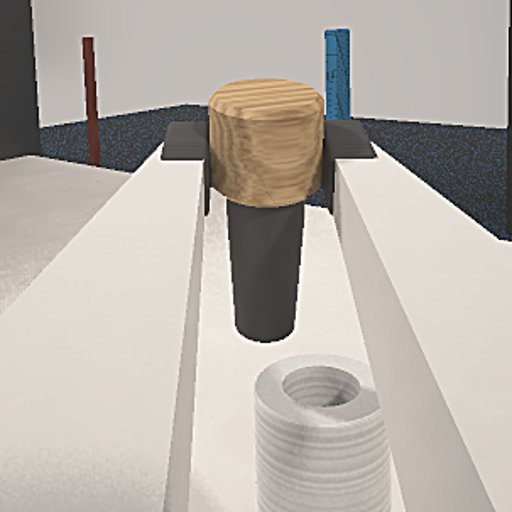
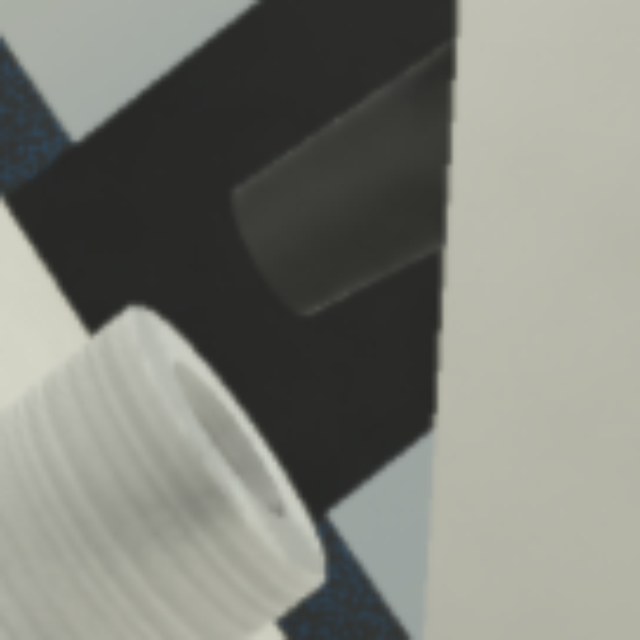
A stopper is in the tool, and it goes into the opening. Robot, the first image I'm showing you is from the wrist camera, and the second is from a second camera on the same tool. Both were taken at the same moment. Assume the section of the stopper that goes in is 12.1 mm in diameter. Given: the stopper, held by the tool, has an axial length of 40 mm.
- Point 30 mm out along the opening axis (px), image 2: (561, 175)
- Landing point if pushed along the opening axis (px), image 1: (266, 384)
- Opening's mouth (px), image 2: (229, 437)
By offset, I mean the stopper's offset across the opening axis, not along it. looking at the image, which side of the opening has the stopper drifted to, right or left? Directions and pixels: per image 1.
left
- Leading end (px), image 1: (264, 323)
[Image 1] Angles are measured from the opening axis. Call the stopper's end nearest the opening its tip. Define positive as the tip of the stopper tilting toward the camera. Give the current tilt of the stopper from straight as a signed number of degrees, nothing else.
-12
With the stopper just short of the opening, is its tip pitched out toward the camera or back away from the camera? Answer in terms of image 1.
Back away from the camera
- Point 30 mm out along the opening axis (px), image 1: (318, 208)
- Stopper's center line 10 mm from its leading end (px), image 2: (391, 179)
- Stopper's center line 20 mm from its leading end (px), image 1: (265, 215)
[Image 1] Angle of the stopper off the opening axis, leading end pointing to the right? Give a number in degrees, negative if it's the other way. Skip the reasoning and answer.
-2
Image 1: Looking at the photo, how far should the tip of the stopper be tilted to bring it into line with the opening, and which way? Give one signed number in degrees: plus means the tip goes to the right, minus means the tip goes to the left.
2°
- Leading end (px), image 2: (271, 251)
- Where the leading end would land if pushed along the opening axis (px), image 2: (152, 345)
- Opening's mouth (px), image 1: (321, 385)
